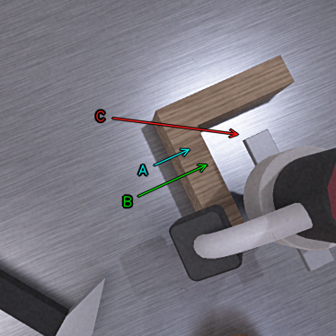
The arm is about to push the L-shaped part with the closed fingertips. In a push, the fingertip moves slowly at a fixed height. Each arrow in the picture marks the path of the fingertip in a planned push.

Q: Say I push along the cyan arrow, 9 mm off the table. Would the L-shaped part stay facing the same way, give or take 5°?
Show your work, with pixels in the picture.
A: The push goes from (154, 165) to (188, 149).
In the picture, it goes mostly right.
The center of mass is at (212, 136).
The push's line passes through the center of mass.
Pushing right, through the center of mass, slides it with almost no turn.
Answer: Yes
